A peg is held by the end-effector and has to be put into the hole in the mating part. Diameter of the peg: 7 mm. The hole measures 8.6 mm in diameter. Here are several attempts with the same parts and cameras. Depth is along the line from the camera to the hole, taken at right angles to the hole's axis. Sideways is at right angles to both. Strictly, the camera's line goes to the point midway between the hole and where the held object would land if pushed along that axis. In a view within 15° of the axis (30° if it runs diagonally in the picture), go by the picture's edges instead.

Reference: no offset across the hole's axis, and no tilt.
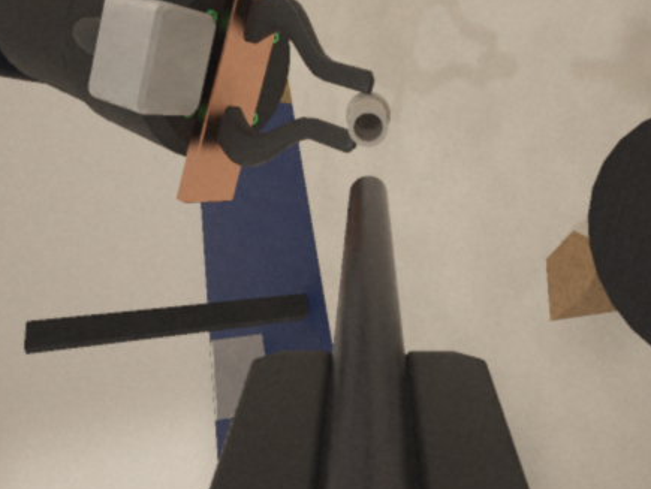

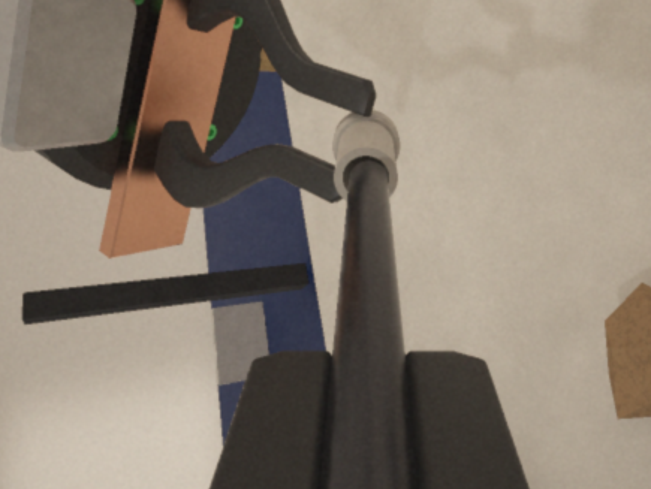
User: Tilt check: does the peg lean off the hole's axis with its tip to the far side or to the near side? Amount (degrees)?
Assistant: 0 degrees
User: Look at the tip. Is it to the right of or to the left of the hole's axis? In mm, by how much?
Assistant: right, 0.4 mm
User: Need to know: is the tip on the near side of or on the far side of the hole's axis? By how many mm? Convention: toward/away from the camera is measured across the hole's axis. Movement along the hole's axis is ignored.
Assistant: near side, 0.2 mm
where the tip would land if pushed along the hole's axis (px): (368, 177)

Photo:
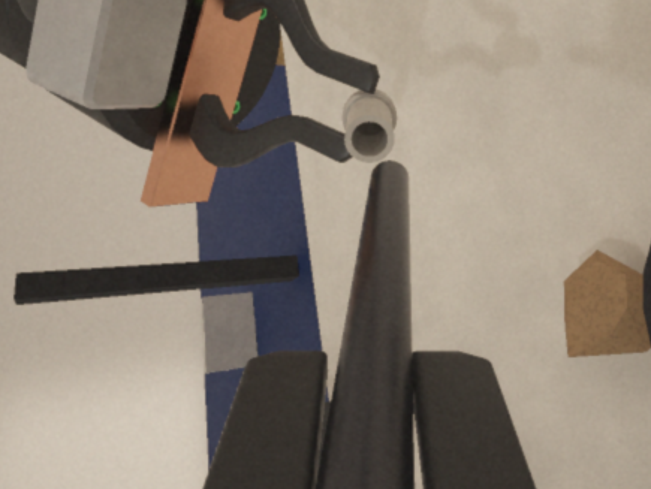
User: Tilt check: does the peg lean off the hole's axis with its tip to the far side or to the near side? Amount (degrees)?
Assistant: far side, 1 degree
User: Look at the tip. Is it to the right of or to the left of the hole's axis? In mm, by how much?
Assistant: right, 3.7 mm
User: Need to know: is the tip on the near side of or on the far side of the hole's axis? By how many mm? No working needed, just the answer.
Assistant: near side, 1.4 mm
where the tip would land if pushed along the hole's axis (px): (385, 132)

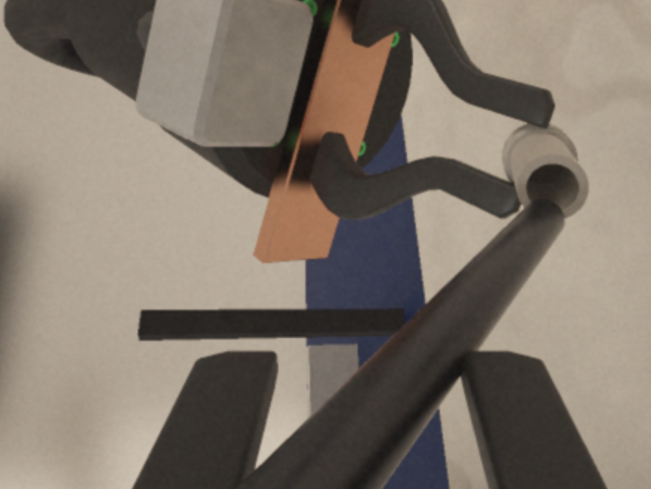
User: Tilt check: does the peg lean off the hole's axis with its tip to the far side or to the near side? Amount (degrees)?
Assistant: far side, 10 degrees
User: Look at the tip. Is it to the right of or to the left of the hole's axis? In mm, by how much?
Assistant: left, 3.2 mm
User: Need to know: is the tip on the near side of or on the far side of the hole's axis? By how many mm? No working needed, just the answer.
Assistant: far side, 4.2 mm
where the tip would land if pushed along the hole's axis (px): (542, 216)

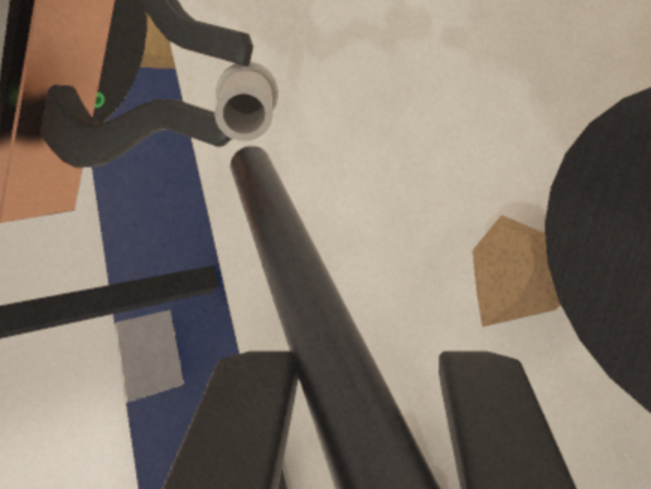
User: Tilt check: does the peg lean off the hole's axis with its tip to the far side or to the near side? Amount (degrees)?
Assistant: near side, 2 degrees
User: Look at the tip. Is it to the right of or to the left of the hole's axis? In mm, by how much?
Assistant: right, 2.2 mm
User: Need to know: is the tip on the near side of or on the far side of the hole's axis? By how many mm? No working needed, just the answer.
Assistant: far side, 3.6 mm
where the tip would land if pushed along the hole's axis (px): (253, 131)

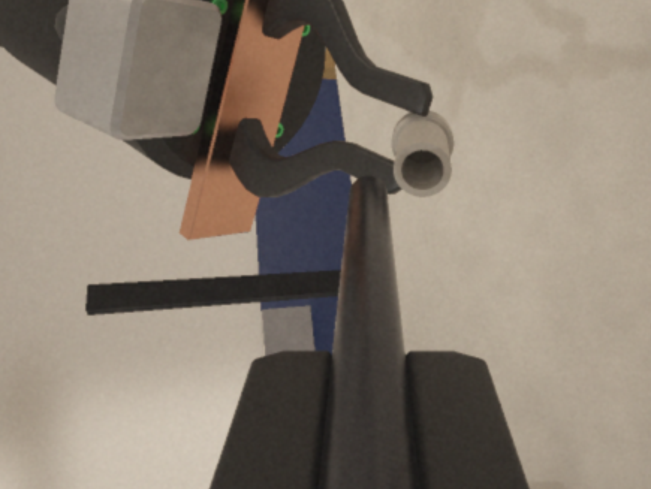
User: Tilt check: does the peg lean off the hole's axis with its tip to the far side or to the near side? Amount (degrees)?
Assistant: far side, 3 degrees
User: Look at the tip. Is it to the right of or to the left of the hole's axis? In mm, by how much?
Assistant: left, 9.6 mm
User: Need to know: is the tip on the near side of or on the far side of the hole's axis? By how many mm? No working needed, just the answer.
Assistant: far side, 1.5 mm
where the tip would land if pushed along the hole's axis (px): (374, 170)

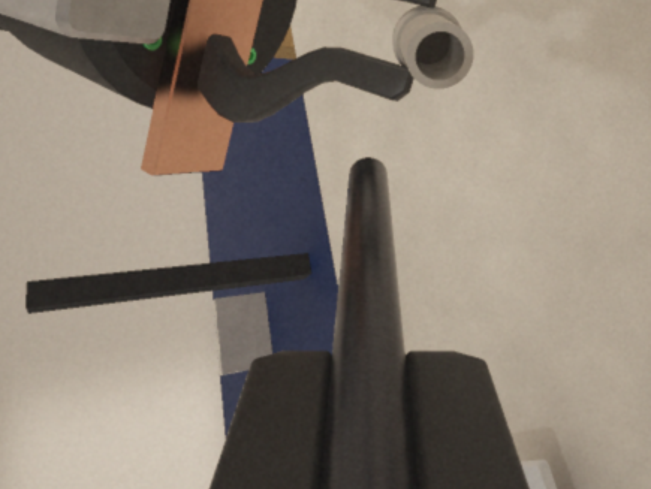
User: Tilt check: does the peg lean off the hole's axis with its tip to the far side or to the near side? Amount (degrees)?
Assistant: 0 degrees
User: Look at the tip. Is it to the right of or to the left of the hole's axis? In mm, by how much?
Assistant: left, 17.3 mm
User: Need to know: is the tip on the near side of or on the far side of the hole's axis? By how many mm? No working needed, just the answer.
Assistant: far side, 17.2 mm
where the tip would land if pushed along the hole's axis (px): (368, 169)

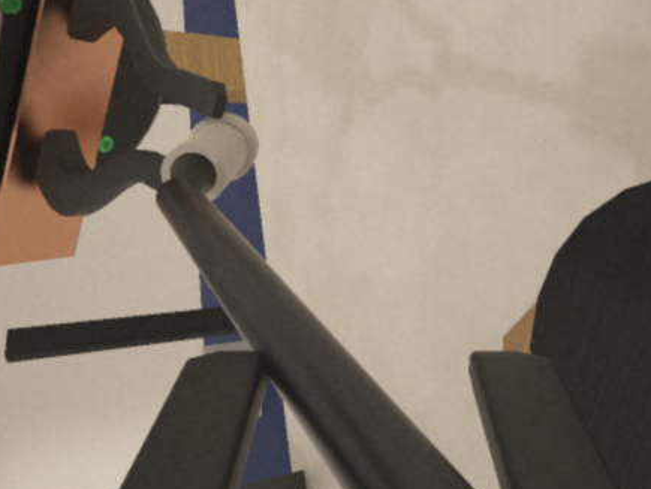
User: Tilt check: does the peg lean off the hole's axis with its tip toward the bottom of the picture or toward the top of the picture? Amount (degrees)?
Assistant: up, 2 degrees
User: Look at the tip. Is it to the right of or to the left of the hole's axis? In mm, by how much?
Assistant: left, 0.3 mm
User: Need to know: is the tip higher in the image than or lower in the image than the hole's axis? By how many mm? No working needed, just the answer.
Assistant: lower, 1.4 mm
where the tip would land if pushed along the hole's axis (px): (192, 182)
